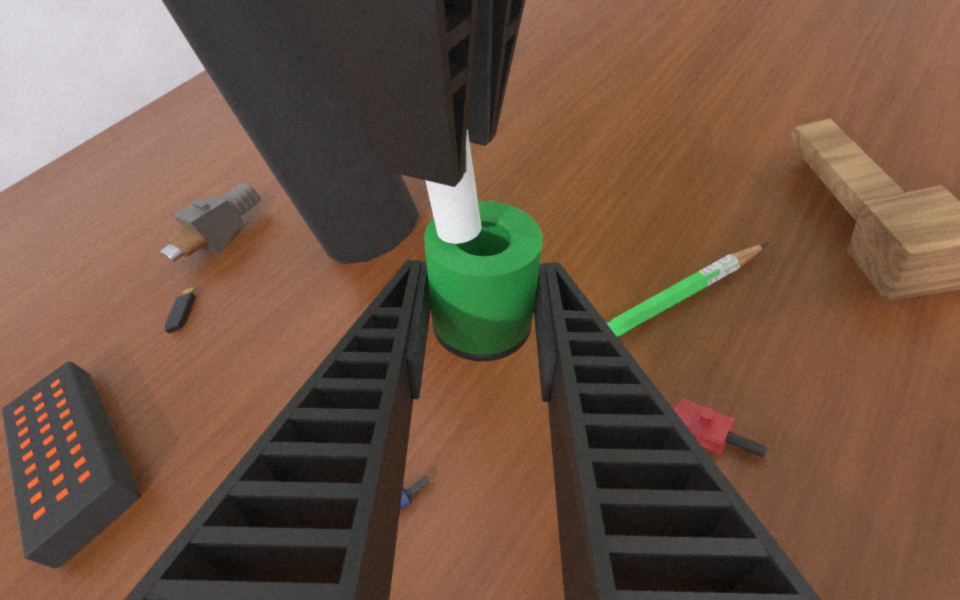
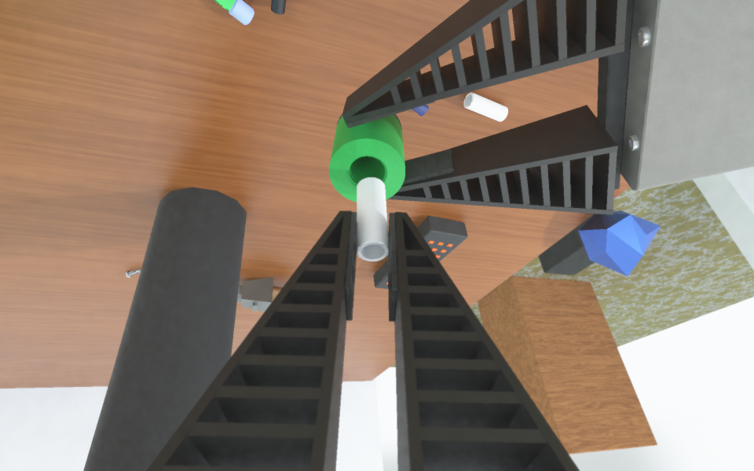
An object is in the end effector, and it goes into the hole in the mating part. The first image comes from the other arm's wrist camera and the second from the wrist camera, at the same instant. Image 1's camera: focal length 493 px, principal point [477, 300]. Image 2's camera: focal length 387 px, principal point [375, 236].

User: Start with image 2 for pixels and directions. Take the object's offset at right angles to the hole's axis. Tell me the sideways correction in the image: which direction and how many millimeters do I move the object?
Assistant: Left, 1.6 mm
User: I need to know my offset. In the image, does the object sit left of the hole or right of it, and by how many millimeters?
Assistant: Right of it, 1.6 mm
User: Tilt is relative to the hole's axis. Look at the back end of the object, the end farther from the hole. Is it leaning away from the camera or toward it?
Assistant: Away
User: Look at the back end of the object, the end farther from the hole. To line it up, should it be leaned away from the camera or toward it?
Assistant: Toward it
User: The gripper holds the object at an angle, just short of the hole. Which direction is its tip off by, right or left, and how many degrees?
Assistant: Left, 3 degrees
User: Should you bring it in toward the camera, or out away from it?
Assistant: In toward the camera
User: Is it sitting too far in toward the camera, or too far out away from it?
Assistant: Too far out away from it
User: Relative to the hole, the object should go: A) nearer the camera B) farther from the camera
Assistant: A
